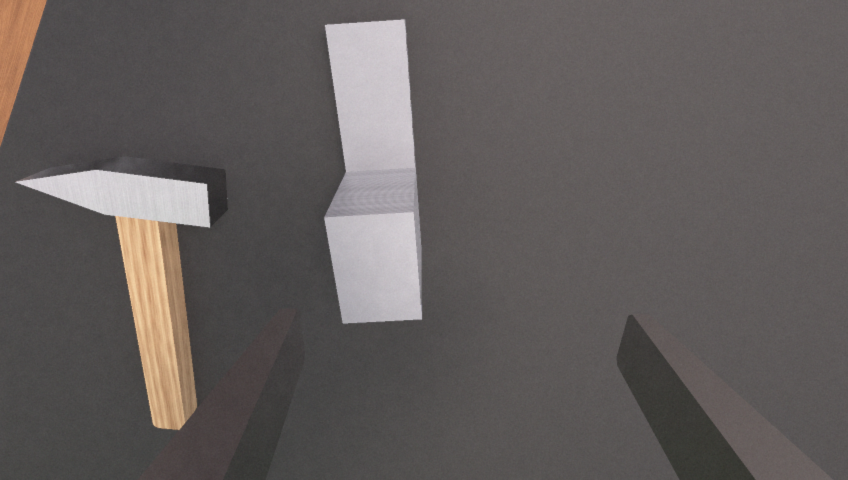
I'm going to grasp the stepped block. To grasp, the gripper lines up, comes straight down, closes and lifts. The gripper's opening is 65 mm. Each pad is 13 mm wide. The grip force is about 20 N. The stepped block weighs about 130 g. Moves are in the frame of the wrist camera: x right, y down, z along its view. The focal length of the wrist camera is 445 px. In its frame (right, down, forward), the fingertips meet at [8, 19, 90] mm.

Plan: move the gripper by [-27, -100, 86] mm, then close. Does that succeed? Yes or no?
No

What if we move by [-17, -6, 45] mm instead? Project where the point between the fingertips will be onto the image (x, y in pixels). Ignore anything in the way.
[395, 284]

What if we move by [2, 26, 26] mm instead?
[462, 412]

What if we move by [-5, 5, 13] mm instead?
[436, 346]
